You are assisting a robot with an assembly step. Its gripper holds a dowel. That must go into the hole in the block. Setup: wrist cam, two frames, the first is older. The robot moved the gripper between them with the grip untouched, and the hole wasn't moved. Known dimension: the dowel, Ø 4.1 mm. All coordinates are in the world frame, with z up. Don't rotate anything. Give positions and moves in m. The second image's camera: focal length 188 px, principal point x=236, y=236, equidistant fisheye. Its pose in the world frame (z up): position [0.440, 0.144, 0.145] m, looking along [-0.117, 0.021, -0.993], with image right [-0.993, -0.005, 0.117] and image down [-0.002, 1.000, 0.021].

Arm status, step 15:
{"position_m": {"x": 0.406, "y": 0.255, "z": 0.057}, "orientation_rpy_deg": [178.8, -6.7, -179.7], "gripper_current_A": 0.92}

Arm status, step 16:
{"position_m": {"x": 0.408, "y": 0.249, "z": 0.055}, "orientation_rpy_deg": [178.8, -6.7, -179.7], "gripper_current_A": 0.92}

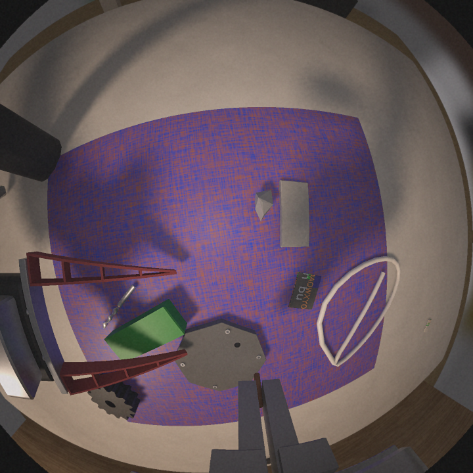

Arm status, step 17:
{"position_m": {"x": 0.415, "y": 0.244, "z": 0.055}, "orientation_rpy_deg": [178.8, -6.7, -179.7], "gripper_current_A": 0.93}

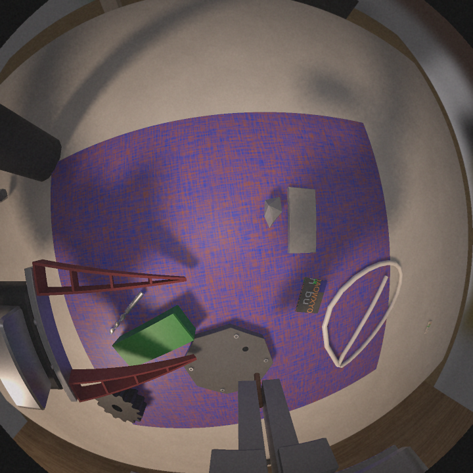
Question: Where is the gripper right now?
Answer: {"x": 0.415, "y": 0.244, "z": 0.055}
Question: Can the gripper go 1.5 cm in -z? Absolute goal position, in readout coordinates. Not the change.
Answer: {"x": 0.415, "y": 0.244, "z": 0.040}
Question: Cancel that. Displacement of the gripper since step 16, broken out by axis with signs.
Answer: {"x": 0.007, "y": -0.005, "z": 0.000}
